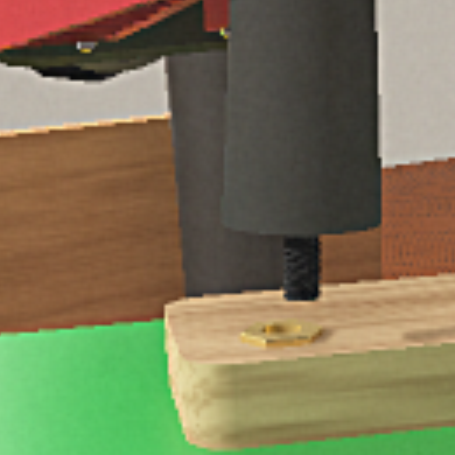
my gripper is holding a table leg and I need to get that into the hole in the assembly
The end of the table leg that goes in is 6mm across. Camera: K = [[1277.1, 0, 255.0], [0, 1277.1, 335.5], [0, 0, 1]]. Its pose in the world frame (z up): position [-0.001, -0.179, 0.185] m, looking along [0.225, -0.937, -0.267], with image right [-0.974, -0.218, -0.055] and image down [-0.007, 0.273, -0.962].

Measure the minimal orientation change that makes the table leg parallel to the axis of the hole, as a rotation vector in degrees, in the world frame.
[-2, 3, 0]

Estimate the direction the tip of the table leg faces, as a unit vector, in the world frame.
[0.04, 0.03, -1.00]

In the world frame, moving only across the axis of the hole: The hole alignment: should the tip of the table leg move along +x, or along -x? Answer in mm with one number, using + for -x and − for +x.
-5.3

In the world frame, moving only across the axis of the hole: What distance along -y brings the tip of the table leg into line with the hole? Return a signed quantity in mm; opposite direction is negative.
8.2

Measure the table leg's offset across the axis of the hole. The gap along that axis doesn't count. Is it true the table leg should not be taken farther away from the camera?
No

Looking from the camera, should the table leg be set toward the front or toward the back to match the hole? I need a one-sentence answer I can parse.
It should be set toward the back.
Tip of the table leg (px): (301, 297)
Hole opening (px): (281, 328)
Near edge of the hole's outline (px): (281, 334)
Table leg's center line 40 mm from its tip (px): (302, 27)
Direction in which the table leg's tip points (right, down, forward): [0.01, 0.97, 0.25]
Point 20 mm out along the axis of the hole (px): (274, 205)
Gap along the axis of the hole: 7.2 mm
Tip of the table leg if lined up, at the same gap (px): (278, 285)
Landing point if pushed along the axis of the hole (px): (304, 343)
